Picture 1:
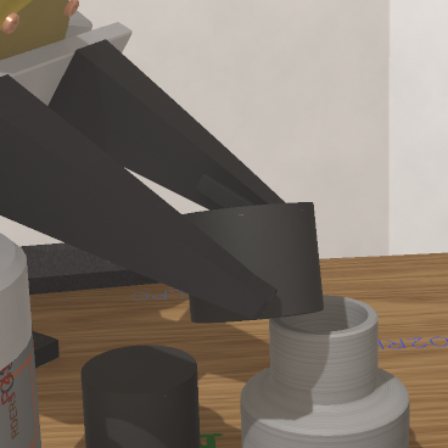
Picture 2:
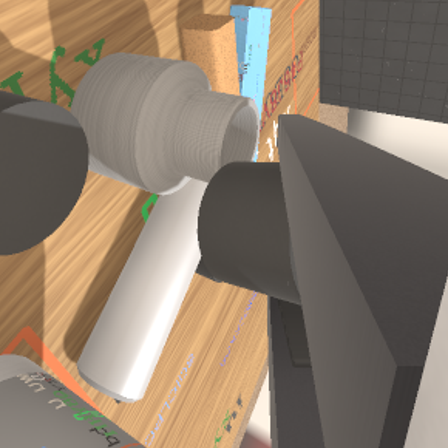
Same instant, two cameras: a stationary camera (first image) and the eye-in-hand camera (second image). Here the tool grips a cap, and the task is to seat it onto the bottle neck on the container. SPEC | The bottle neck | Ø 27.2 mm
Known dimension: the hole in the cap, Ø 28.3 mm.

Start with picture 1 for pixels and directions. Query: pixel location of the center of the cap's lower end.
(257, 315)
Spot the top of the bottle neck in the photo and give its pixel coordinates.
(323, 314)
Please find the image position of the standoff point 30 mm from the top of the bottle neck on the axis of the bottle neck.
(322, 198)
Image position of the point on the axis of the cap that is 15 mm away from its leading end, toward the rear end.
(251, 252)
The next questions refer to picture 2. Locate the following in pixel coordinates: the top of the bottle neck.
(241, 143)
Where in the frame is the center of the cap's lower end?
(236, 220)
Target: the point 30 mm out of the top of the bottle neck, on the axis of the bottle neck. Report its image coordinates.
(349, 169)
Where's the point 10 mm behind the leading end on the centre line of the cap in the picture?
(267, 225)
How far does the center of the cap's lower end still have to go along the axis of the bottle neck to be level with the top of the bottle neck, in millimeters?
5.2 mm
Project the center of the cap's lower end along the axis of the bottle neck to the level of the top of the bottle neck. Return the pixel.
(219, 214)
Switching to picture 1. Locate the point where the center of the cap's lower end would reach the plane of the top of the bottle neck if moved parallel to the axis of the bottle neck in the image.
(258, 336)
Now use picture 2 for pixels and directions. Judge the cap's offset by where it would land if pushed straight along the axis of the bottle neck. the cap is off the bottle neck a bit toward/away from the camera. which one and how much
toward, 2.0 mm
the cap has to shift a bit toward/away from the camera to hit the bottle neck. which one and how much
away, 2.0 mm
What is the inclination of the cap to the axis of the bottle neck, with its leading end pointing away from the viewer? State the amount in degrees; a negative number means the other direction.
16
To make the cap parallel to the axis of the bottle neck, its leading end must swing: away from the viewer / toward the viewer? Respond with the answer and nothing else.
Toward
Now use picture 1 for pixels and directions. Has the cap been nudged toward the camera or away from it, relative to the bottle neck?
Toward it
